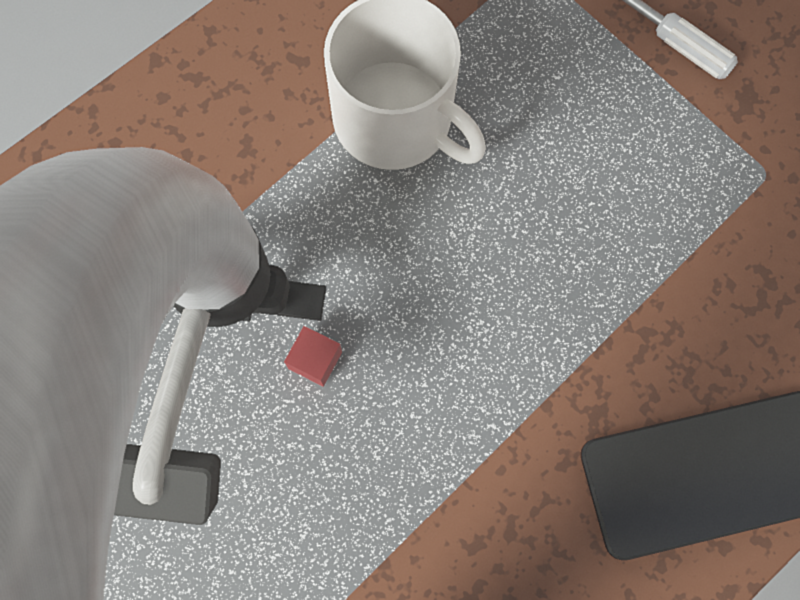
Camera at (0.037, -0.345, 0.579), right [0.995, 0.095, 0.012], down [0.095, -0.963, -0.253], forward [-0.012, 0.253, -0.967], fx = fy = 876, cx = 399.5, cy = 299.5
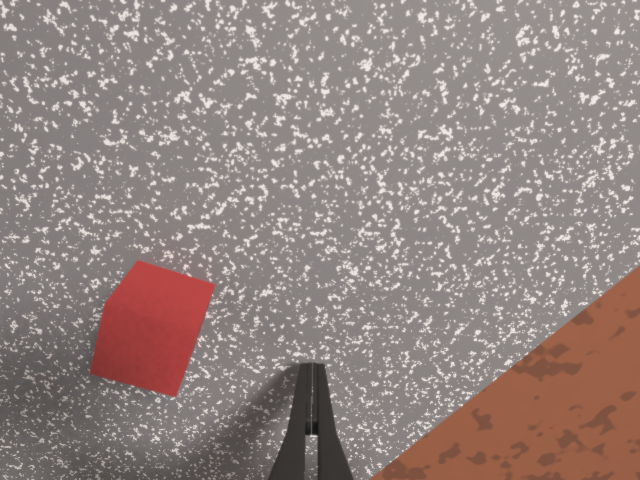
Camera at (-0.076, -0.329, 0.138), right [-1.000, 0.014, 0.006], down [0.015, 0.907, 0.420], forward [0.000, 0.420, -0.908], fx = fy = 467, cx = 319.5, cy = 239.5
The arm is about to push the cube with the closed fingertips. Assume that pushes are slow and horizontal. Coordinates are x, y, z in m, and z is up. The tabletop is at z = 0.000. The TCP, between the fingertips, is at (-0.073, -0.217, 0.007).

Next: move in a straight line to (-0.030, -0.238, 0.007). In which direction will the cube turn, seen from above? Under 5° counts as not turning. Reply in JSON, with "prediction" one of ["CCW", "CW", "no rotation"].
{"prediction": "no rotation"}

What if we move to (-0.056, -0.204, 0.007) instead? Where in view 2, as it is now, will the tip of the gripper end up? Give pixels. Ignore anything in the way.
(268, 398)
